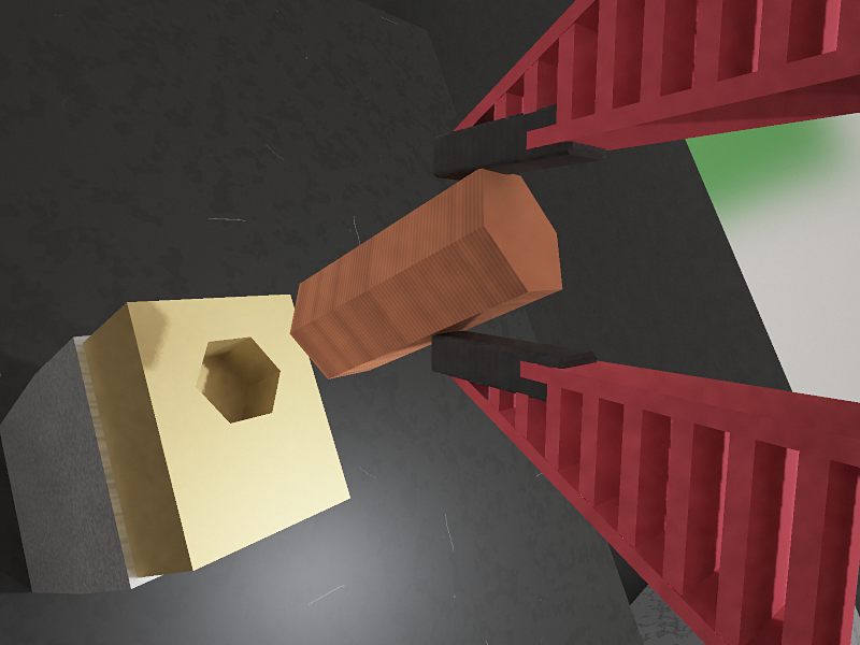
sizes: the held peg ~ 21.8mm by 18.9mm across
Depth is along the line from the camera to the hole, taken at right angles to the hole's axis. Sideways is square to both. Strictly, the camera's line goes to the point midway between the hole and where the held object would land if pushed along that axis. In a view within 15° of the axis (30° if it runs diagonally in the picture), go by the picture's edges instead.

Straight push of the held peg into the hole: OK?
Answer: Yes. It's lined up and straight, so push it straight in.
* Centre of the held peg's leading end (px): (335, 328)
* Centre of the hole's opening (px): (241, 378)
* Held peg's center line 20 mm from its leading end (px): (407, 290)
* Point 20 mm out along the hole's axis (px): (290, 352)
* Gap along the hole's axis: 35 mm
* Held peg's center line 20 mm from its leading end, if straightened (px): (407, 289)
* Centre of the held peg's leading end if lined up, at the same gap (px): (334, 328)
